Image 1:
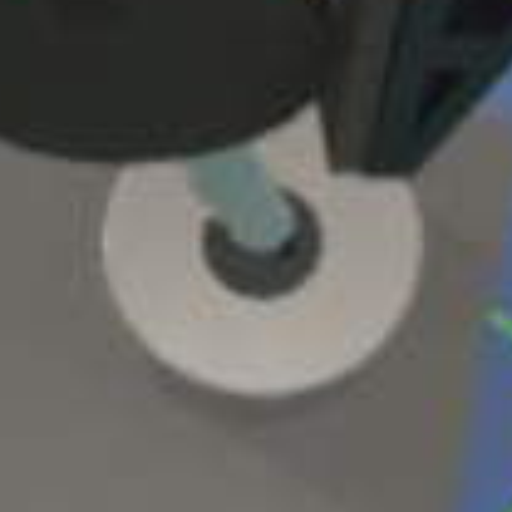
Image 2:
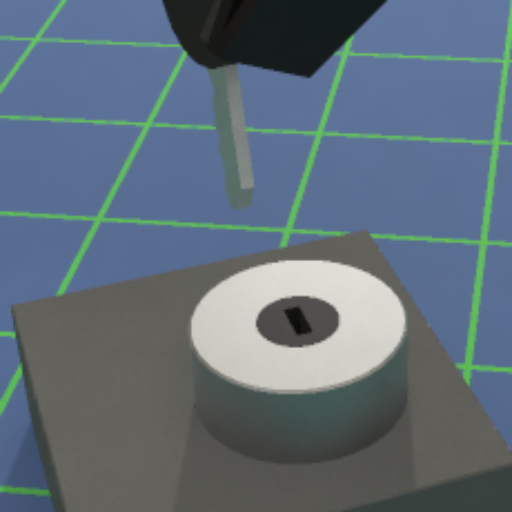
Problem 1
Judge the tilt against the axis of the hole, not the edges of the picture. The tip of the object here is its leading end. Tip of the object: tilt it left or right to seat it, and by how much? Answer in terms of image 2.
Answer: Left by 4.3°

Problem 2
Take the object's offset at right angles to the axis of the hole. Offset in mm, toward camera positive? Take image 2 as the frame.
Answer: 2.0 mm

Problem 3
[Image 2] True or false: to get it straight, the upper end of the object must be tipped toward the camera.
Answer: True

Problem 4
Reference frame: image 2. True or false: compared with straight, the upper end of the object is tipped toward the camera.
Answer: False

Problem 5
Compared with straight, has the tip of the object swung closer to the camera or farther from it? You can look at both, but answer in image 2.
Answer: closer

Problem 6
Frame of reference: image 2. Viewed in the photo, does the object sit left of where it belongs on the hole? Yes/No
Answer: Yes
